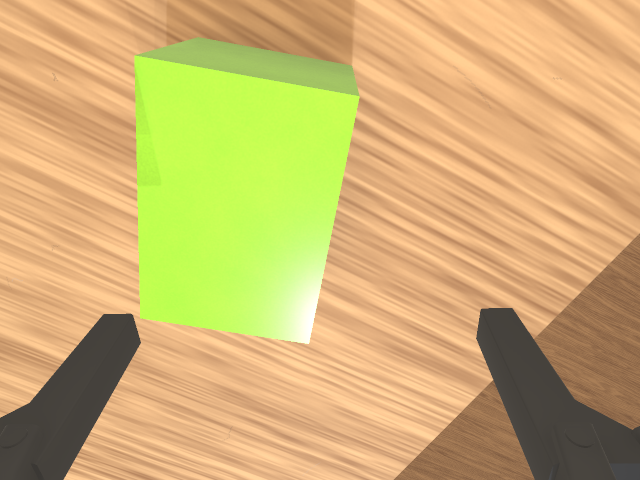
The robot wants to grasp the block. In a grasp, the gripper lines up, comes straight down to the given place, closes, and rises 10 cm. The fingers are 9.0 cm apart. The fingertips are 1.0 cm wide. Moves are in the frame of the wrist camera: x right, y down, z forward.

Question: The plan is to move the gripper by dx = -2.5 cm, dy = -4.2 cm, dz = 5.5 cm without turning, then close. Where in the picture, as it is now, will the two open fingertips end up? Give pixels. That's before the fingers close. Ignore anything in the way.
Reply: (128, 192) and (360, 186)

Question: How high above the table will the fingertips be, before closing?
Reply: 3.6 cm

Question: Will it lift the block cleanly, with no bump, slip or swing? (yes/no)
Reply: yes
